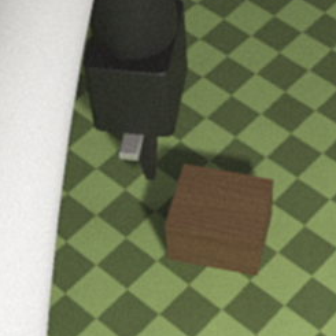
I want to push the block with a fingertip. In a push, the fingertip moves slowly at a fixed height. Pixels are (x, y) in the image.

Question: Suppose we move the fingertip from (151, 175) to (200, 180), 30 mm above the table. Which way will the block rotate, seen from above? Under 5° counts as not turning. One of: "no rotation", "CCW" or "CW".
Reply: CW
